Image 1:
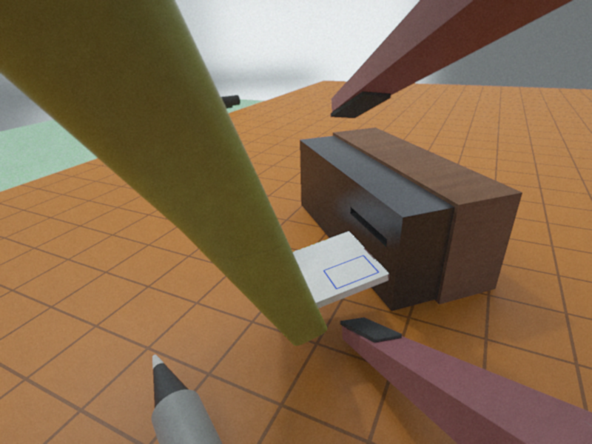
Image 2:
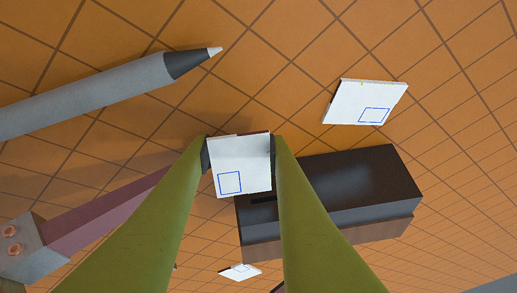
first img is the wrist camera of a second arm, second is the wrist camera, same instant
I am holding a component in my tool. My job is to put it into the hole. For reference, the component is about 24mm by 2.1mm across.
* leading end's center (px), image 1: (367,253)
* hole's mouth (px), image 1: (367,225)
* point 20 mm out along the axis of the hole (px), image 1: (309,236)
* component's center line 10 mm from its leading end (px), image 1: (336,265)
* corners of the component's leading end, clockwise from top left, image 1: (349,231), (389,273), (389,279), (350,236)
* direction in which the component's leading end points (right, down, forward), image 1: [0.93, -0.33, 0.18]
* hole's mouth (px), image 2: (277,197)
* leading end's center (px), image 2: (244,192)
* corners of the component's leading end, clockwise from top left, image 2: (217,195), (270,187), (271,190), (217,198)
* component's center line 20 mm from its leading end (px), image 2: (240,158)
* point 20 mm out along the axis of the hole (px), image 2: (278,171)
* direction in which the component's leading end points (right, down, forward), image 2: [0.05, 0.77, 0.63]
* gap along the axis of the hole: 8 mm
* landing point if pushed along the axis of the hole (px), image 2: (245,202)
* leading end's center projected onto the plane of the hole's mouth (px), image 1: (391,248)
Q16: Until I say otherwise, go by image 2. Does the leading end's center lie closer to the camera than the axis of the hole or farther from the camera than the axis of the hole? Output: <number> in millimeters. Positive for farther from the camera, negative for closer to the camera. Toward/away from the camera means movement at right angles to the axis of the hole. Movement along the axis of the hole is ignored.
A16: -2
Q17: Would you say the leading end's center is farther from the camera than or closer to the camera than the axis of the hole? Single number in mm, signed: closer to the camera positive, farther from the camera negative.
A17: 2
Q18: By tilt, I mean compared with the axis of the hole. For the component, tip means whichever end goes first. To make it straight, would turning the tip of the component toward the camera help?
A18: No
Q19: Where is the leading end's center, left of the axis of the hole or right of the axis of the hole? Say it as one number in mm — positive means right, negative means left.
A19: -15
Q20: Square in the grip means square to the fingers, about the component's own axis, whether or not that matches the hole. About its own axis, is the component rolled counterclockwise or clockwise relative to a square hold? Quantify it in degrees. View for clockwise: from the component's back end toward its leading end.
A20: 9° counterclockwise
